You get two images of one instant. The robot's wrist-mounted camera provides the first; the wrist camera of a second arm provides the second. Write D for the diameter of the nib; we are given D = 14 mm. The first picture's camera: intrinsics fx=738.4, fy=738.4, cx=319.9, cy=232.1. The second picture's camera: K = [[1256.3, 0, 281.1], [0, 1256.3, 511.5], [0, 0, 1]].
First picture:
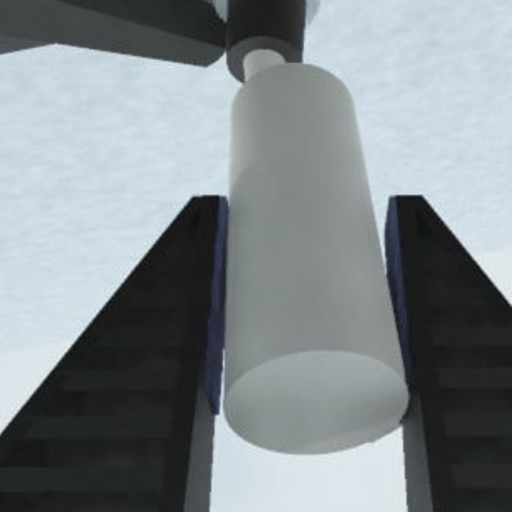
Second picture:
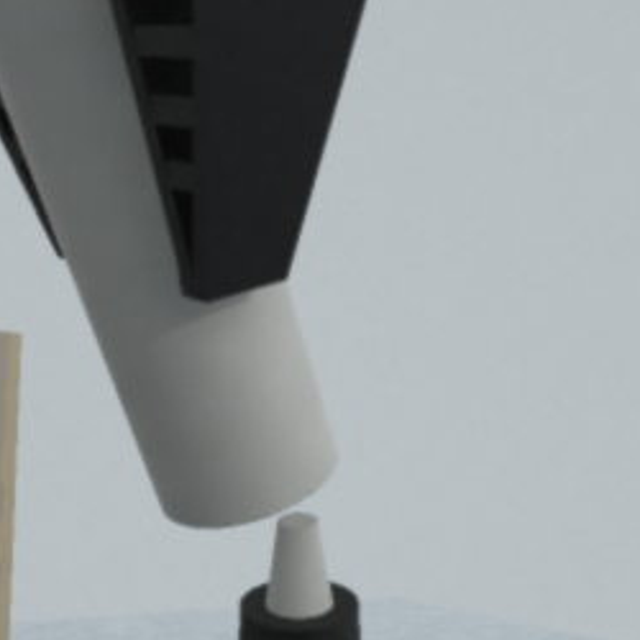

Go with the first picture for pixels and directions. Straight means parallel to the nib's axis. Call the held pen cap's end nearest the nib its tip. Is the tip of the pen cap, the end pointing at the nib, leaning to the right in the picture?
No
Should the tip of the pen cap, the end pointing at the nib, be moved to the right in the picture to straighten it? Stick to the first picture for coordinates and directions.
Yes
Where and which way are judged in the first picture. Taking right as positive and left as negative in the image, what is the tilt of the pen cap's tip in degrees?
-3°
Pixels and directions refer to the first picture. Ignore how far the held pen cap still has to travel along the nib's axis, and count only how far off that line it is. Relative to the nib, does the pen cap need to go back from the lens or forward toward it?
Back from the lens, 3 mm.
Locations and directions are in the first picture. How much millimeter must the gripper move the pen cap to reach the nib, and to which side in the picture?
5 mm to the left
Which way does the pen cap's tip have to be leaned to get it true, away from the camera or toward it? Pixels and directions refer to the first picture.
Toward
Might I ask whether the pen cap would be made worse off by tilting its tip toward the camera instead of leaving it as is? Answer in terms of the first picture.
No
